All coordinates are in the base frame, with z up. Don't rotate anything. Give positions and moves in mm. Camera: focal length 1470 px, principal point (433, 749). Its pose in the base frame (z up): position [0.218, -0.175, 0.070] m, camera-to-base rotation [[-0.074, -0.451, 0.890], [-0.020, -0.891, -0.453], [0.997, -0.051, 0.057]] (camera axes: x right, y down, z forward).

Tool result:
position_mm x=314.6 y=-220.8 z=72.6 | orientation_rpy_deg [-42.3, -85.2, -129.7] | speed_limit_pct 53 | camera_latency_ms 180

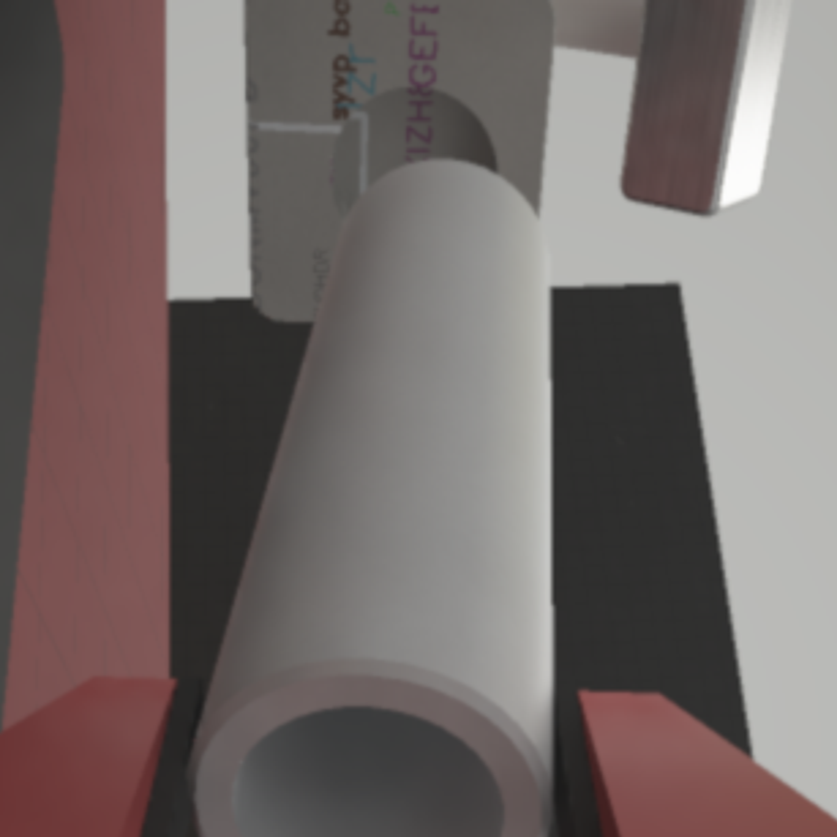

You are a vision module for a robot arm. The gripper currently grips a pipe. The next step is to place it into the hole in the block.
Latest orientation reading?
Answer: [-42.3, -85.2, -129.7]

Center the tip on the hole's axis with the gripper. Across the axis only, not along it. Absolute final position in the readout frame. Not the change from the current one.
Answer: x=315.5 y=-226.2 z=69.5
